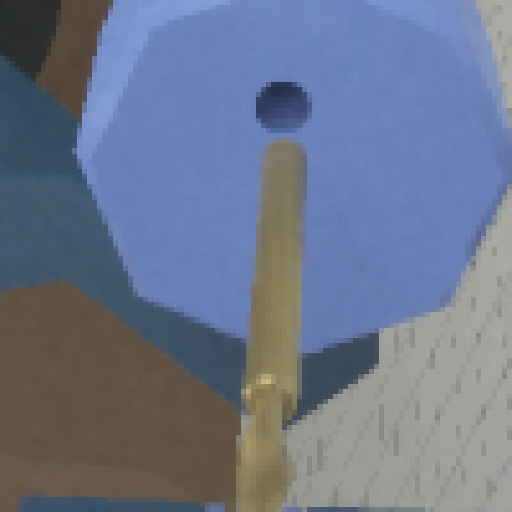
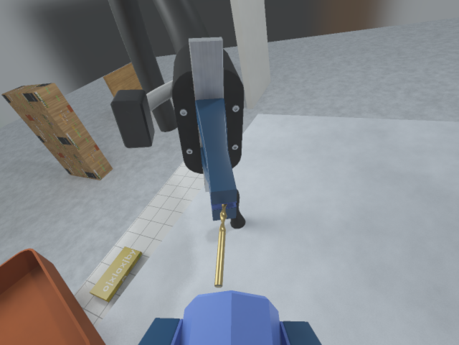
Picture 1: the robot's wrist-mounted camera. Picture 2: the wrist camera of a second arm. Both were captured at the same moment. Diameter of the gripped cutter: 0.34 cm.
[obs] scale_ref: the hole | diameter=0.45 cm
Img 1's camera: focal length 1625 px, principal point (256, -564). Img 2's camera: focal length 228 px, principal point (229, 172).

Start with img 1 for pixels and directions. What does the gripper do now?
It's lined up and straight, so push it straight in.
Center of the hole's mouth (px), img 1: (283, 107)
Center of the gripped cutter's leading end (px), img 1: (284, 156)
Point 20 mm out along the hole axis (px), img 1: (281, 276)
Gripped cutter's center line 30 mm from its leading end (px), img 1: (265, 479)
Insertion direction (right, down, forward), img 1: [0.02, -0.16, 0.99]
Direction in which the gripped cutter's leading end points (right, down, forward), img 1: [0.05, -0.18, 0.98]
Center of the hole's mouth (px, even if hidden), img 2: (217, 304)
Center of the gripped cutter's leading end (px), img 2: (218, 286)
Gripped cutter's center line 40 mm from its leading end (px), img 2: (224, 206)
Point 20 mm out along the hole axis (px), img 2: (220, 255)
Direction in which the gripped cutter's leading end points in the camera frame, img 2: [-0.04, 0.71, -0.70]
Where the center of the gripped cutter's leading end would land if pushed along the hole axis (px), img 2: (217, 305)
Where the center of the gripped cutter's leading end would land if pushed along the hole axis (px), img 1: (285, 107)

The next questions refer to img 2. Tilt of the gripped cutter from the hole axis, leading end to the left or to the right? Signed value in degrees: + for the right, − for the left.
-1
